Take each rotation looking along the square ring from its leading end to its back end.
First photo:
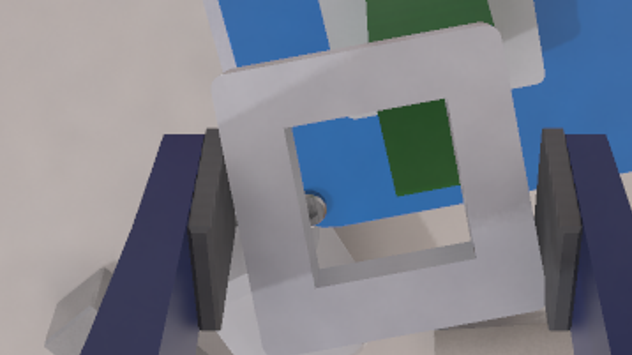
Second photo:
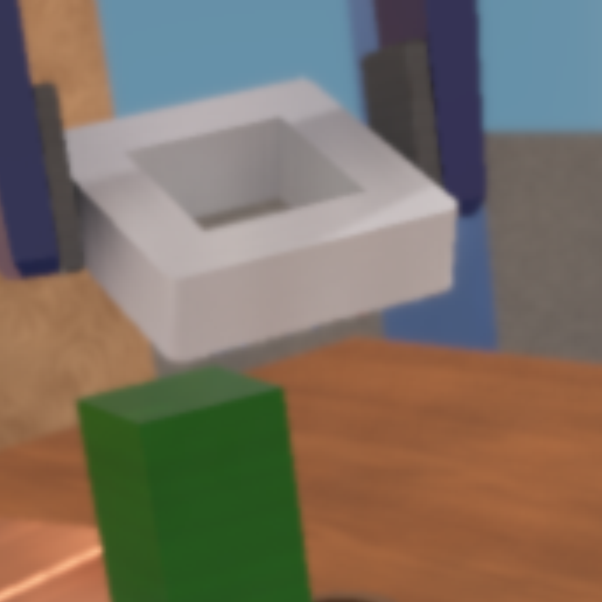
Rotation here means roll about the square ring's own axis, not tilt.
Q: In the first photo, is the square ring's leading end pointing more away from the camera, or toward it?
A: away

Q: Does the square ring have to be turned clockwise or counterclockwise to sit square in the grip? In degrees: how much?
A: 11° counterclockwise

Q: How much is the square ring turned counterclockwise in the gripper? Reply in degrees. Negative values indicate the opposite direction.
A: -11
